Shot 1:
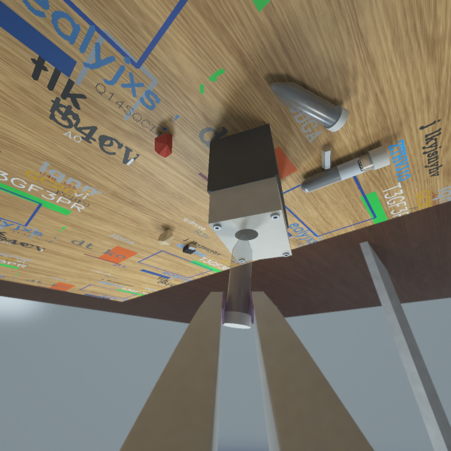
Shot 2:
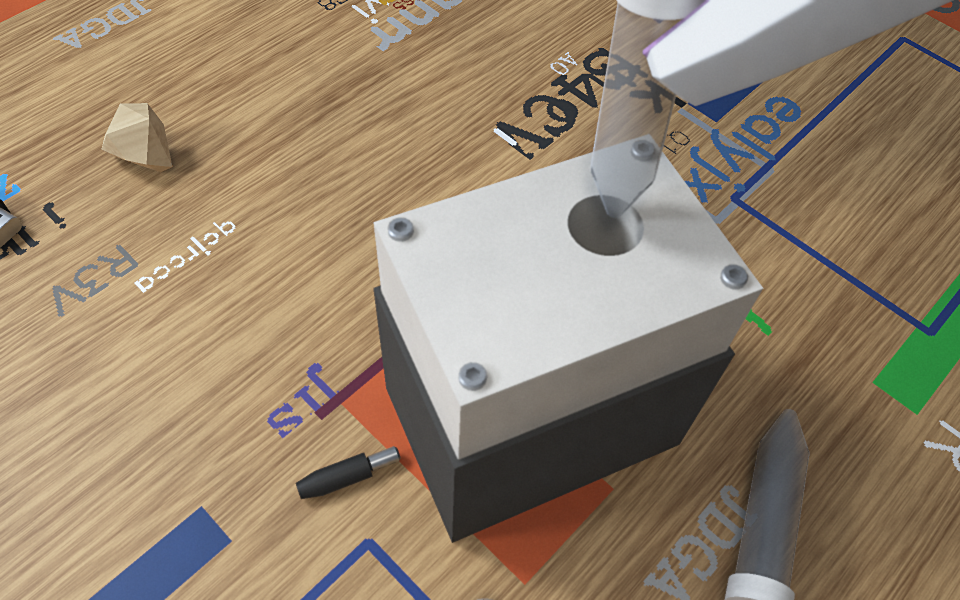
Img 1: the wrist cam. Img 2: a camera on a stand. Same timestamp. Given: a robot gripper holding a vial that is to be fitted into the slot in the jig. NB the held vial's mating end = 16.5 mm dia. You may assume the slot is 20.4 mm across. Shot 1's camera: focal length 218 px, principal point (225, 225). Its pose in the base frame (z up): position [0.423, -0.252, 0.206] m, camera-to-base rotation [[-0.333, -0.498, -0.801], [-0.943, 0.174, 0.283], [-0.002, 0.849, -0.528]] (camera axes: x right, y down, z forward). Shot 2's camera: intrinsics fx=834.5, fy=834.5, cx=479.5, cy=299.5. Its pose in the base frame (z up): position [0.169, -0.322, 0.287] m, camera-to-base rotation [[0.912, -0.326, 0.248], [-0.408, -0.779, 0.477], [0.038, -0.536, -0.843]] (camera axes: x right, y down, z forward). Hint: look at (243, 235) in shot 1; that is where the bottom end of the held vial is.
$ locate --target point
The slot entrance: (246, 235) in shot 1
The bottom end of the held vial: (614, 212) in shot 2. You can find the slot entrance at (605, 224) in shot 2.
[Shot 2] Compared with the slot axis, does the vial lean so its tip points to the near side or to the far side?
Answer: Near side
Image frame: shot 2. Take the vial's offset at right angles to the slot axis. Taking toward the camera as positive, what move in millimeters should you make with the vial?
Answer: 3.4 mm
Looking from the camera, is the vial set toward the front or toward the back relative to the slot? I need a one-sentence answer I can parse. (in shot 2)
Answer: It is set toward the back.
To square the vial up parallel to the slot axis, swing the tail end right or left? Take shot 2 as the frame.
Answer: Right
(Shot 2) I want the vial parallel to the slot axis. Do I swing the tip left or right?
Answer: Left
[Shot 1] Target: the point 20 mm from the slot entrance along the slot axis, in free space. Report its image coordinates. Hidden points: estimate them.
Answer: (247, 256)
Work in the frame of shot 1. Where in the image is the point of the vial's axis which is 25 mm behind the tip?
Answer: (241, 262)
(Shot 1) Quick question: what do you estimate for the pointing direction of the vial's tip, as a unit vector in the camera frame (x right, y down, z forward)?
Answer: [0.12, -0.85, 0.52]
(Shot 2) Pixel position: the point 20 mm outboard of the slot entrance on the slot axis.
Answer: (619, 174)
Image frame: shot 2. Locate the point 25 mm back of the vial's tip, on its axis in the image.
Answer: (629, 138)
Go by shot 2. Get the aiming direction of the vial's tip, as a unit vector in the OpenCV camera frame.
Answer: [-0.02, 0.63, 0.78]
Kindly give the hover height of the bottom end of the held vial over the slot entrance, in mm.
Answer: 1.8
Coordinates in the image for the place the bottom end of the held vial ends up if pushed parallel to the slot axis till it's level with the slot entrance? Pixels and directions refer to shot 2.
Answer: (613, 216)
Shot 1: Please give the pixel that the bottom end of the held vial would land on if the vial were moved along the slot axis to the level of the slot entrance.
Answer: (243, 233)
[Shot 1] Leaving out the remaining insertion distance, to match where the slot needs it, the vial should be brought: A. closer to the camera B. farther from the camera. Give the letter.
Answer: B
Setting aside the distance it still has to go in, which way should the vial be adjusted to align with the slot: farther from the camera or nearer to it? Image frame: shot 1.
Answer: Farther
